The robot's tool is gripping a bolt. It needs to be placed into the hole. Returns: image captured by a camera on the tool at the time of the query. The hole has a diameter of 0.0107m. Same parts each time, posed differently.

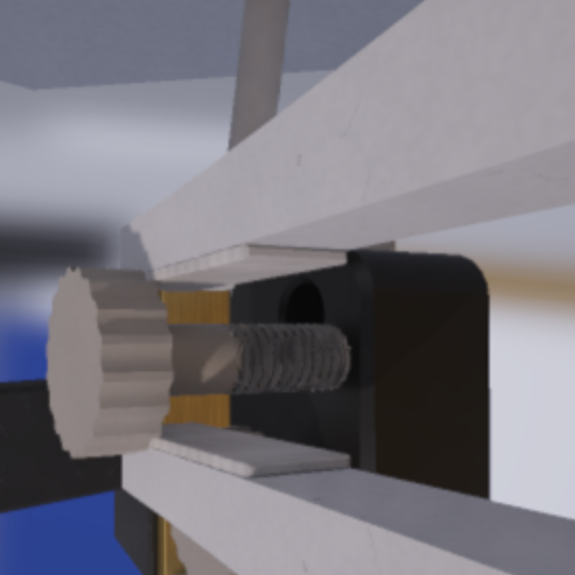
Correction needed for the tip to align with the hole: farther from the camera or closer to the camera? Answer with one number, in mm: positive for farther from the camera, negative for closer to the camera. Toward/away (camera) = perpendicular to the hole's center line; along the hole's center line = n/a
8
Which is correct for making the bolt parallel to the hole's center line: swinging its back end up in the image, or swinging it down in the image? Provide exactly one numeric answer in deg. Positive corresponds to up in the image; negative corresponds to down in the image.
0
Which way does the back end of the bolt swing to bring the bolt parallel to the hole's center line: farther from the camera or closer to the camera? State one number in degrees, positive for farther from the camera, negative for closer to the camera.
1
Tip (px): (329, 357)
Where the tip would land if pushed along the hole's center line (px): (331, 357)

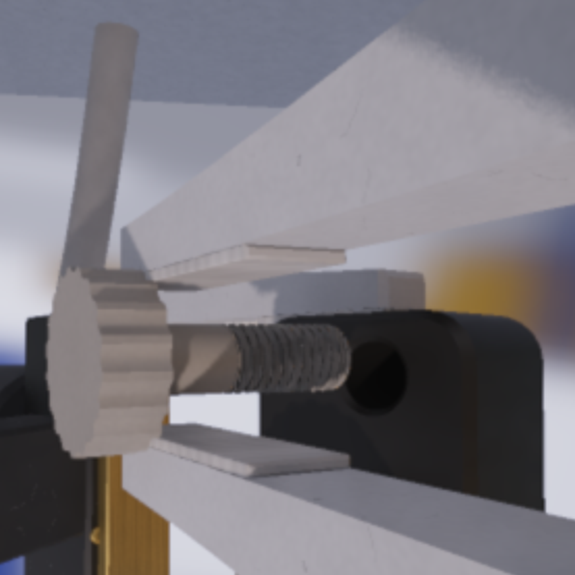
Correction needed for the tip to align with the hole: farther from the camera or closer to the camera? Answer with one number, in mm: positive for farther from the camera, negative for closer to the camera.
-2
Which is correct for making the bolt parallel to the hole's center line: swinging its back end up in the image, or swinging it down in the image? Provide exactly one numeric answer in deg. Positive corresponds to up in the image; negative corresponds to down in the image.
0
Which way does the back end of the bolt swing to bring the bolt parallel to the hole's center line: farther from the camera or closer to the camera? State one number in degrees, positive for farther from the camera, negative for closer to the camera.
-15
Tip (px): (329, 357)
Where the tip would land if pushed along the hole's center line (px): (360, 357)

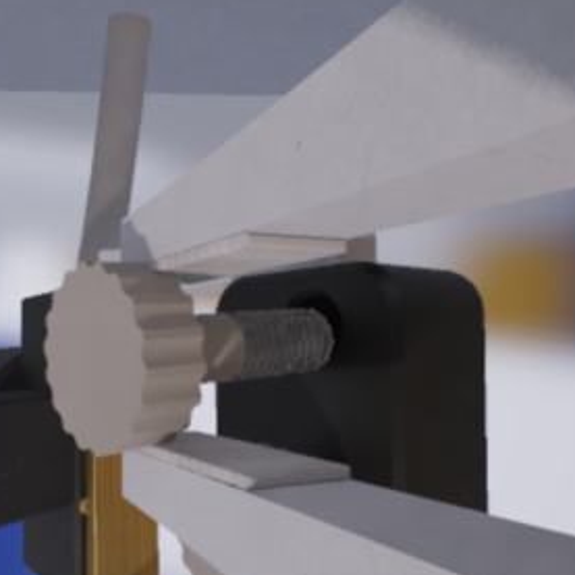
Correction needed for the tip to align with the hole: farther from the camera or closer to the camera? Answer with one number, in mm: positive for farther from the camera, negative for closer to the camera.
0
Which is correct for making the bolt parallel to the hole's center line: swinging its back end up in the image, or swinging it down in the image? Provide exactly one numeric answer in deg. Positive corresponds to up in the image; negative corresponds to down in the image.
3
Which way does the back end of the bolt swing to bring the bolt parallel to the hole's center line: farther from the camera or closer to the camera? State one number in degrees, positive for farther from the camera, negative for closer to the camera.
0
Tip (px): (309, 339)
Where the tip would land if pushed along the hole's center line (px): (310, 339)

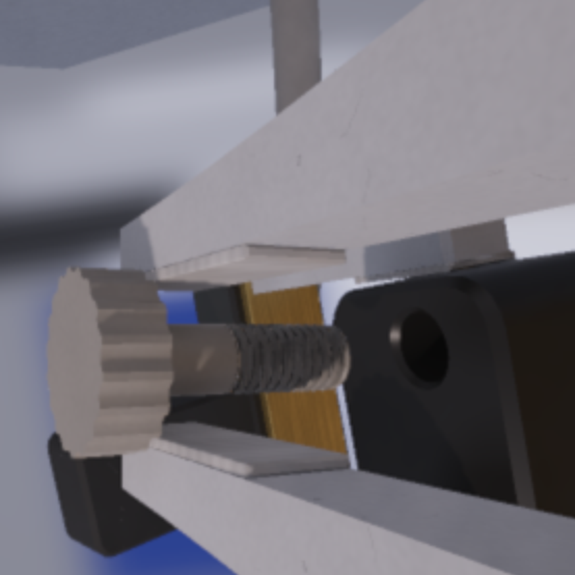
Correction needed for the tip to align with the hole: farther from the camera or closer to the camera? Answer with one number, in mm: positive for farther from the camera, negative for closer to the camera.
-4
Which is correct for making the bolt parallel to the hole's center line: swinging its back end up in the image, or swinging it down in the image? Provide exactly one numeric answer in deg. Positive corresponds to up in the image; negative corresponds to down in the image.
-10
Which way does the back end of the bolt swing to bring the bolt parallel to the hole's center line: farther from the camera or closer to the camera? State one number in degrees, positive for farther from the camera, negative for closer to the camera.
9
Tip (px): (329, 357)
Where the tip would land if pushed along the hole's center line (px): (399, 341)

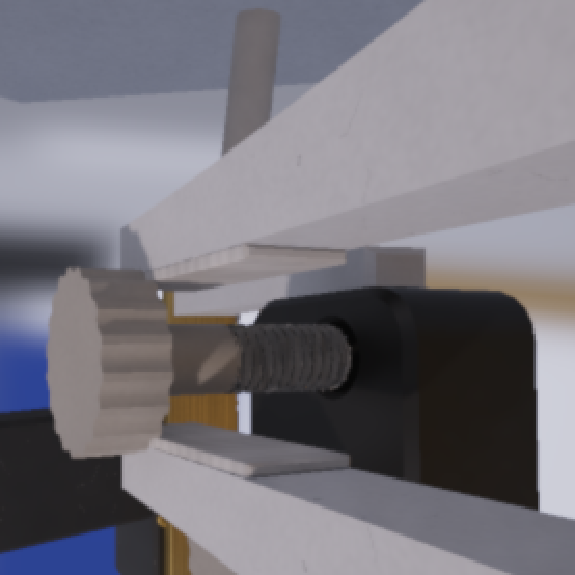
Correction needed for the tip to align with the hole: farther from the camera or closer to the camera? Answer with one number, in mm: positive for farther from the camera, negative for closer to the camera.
0
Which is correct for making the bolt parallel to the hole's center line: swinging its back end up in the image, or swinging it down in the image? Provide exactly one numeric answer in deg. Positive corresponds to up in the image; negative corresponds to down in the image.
0
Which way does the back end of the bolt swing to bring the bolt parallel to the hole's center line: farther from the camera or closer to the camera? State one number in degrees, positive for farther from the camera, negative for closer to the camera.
0
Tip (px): (329, 357)
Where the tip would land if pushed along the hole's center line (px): (330, 357)

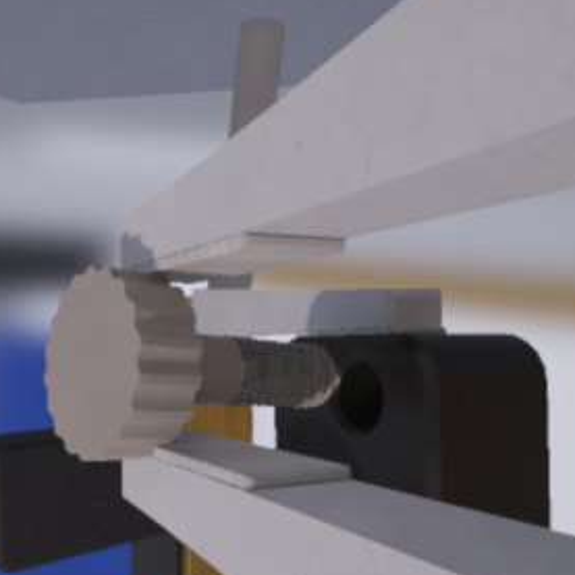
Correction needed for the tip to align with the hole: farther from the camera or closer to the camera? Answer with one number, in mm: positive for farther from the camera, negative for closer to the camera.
-1
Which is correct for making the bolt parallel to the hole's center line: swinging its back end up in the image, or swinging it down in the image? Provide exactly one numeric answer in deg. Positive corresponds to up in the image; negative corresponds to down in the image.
-3
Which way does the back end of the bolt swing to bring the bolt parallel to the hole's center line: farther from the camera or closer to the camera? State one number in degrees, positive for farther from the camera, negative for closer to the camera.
11
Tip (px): (312, 375)
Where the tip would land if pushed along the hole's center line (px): (351, 374)
